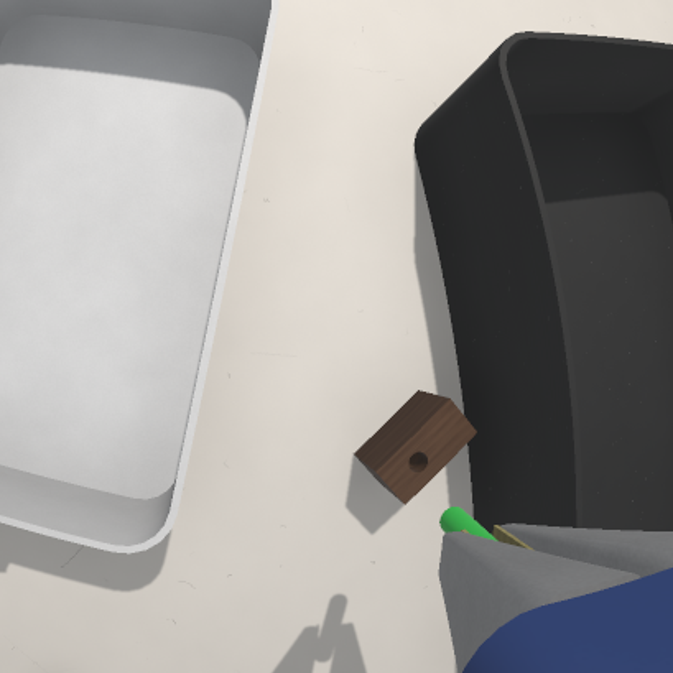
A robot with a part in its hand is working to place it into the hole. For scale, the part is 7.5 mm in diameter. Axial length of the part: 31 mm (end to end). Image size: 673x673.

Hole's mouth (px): [418, 462]
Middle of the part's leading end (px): [452, 519]
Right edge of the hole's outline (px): [427, 461]
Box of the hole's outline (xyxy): [408, 451, 427, 472]
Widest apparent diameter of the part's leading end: 29 px
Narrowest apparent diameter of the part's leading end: 23 px
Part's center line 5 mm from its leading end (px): [459, 526]
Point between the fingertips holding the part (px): [476, 548]
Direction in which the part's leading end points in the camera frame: [0.08, -0.01, 1.00]
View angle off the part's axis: 30°
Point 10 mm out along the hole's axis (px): [428, 468]
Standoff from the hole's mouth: 56.7 mm
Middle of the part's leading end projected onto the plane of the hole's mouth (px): [387, 470]
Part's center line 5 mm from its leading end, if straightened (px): [460, 525]

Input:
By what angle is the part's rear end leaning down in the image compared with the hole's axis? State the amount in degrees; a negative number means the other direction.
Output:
2

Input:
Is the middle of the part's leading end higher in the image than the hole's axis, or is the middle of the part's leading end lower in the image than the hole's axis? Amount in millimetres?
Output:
Lower, 2.5 mm

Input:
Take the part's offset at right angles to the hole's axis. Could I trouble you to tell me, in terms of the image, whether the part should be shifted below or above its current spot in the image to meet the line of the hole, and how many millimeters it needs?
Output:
Above, 2.5 mm
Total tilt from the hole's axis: 4°
